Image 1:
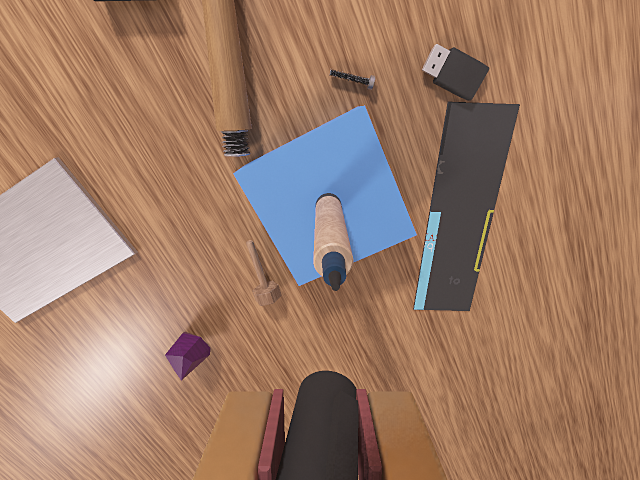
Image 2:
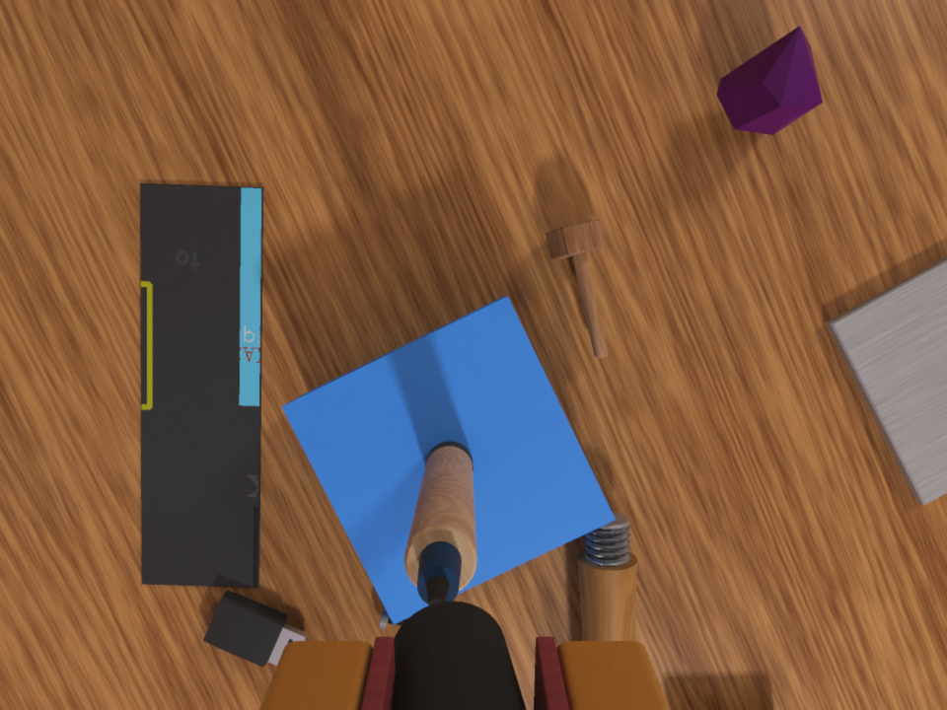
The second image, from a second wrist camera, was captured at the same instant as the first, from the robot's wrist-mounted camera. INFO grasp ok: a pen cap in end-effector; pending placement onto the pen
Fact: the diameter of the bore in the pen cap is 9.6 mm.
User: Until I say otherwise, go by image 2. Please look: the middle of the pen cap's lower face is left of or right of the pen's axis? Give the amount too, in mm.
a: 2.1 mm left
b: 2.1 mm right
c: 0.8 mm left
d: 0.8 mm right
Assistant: b

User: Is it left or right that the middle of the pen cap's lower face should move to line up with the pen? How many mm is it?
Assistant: 2.1 mm left

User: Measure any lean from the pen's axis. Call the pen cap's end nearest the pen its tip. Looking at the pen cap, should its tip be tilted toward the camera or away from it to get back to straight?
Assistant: away

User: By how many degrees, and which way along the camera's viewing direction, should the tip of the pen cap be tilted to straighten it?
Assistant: 5° away from the camera

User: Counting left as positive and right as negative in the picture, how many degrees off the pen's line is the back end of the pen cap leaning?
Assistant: -8°

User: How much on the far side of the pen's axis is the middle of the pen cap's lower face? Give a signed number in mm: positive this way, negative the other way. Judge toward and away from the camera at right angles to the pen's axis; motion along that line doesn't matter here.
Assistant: -9.8

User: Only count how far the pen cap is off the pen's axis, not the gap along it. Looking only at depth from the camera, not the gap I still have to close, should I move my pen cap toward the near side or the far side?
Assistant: Toward the far side.
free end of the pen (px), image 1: (335, 287)
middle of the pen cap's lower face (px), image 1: (328, 395)
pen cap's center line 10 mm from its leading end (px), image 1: (323, 433)
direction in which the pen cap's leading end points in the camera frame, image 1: [0.12, -0.28, 0.95]
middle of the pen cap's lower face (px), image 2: (448, 653)
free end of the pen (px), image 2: (436, 605)
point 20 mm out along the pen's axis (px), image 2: (429, 678)
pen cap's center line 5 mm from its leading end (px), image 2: (452, 683)
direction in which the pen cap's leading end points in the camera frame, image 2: [-0.12, -0.16, 0.98]
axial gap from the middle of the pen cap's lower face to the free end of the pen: 30.6 mm
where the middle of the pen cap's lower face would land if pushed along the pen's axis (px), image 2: (453, 548)
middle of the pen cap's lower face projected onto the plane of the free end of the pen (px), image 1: (326, 314)

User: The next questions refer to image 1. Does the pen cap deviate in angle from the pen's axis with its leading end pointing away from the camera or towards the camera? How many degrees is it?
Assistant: 6° away
